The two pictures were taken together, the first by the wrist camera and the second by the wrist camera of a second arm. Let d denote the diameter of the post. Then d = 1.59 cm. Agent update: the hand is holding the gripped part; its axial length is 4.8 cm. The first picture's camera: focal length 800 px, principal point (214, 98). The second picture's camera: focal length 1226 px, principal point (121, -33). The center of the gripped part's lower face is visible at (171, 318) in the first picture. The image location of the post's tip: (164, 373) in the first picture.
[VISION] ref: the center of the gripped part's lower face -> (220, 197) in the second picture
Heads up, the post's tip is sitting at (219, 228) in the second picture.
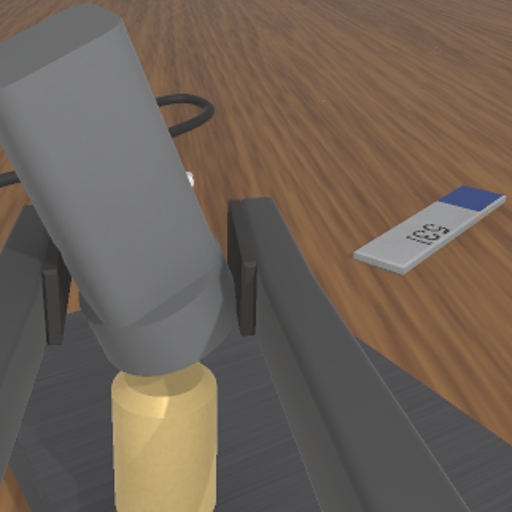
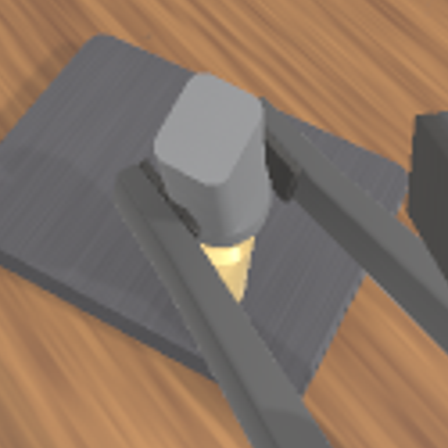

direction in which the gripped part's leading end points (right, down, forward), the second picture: [0.12, 0.43, 0.89]
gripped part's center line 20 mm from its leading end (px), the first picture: (123, 217)
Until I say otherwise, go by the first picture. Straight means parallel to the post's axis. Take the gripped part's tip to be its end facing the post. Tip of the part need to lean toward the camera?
Yes
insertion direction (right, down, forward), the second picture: [-0.04, 0.74, 0.67]
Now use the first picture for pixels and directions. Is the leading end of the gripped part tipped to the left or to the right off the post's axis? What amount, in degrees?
19 degrees right
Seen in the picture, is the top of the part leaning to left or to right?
left
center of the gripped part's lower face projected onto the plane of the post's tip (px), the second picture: (217, 218)
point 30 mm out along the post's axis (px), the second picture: (232, 142)
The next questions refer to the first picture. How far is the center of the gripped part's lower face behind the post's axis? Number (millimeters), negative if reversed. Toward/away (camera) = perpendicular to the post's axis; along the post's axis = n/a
2.4
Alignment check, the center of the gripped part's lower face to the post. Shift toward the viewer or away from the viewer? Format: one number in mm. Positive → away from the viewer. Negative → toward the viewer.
-2.4
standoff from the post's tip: 7.7 mm
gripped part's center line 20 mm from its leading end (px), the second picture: (215, 171)
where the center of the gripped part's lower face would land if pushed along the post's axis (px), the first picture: (172, 364)
